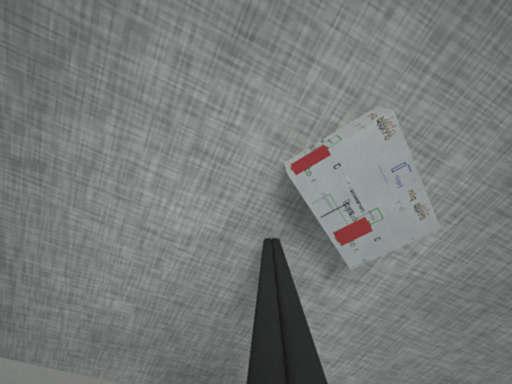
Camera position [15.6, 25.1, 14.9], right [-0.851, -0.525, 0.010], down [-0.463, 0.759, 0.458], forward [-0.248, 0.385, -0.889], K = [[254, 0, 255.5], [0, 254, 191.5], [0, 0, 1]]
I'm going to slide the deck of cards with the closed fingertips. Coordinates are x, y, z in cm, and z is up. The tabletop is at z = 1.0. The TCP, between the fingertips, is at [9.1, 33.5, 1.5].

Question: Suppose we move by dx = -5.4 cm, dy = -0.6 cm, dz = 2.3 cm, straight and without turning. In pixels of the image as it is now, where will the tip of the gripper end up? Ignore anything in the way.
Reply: [351, 294]

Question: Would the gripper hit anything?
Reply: No

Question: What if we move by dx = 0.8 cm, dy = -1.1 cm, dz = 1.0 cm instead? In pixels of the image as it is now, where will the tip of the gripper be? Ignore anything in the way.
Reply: [271, 233]
